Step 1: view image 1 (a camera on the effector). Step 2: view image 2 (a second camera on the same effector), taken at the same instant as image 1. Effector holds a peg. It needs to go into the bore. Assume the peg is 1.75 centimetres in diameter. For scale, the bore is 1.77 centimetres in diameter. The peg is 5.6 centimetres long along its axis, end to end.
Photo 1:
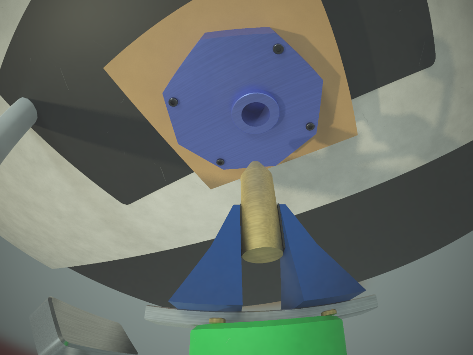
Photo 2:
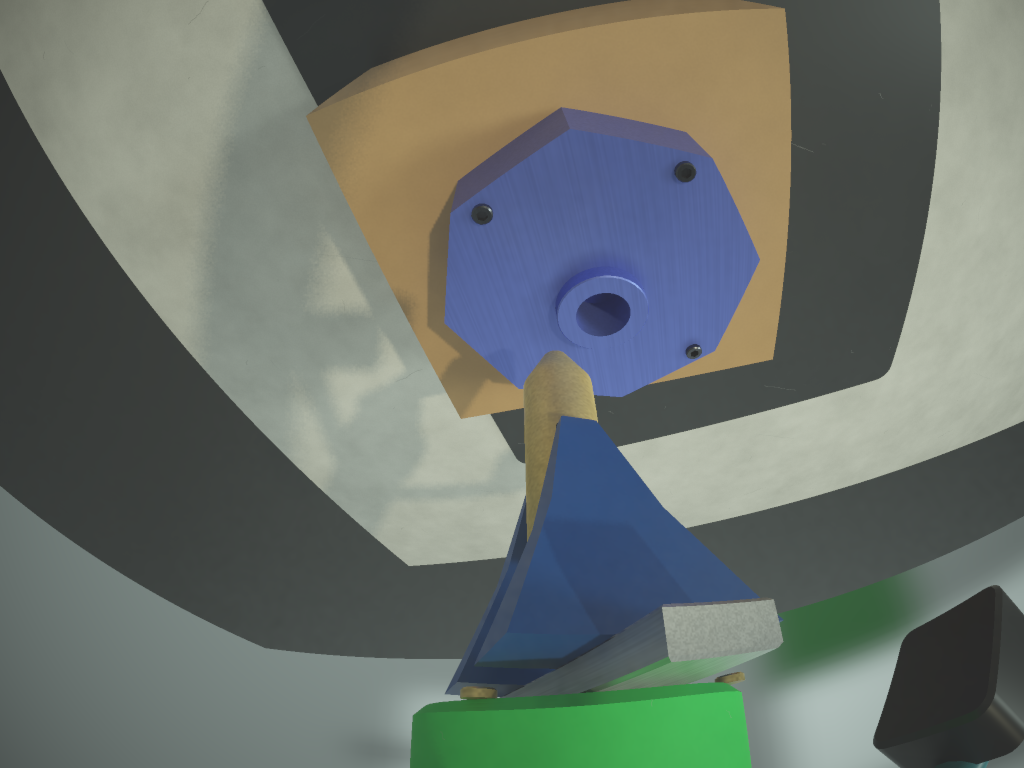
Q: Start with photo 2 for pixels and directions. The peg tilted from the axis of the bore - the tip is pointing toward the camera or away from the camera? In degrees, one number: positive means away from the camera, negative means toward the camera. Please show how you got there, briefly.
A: If it were straight, the peg would be seen about 44° from end-on
It's seen about 44° from end-on
Its rear end leans 44 - 44 = 0°
Answer: 0

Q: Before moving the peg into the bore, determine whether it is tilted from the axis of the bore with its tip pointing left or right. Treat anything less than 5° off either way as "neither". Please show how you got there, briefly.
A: Tip at (554, 359)
10 mm back along its center line: (557, 386)
If it were straight, that would be at (557, 386)
The difference has a component of 0.0 px left
At about 3.92 px/mm, that's 0.0 / 3.92 = 0.0 mm
Its rear end leans asin(0.0 / 10) = 0° that way
Answer: neither

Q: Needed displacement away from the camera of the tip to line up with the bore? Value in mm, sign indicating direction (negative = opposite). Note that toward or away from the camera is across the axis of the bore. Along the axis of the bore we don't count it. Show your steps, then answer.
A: Photo 2: tip at (554, 359), bore at (603, 315)
Photo 1: tip at (255, 165), bore at (255, 114)
Let g be the gap along the axis, d the offset away from photo 2's camera, and s the offset to the right in photo 2
s ≈ -16.1 mm
In photo 2 it looks 8.6 mm out along the axis: 0.64 g + 0.77 d + 0.06 s = 8.6
In photo 1 it looks -4.4 mm across the axis (right is positive): 0.96 d - 0.27 s = -4.4
Solving: g = 25.9 mm, d = -9.1 mm
Answer: 9.1
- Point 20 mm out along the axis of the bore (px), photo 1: (258, 133)
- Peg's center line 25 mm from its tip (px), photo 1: (258, 199)
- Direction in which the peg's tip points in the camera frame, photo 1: [0.00, -0.71, 0.70]
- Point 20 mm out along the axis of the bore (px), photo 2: (613, 358)
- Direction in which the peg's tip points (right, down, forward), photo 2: [0.00, -0.71, 0.70]
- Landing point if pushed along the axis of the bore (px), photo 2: (548, 301)
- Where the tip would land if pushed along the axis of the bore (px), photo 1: (252, 138)

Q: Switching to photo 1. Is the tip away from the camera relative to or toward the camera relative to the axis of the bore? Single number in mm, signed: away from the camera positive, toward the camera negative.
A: 18.0

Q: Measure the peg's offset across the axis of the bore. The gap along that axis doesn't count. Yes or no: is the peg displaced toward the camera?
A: No
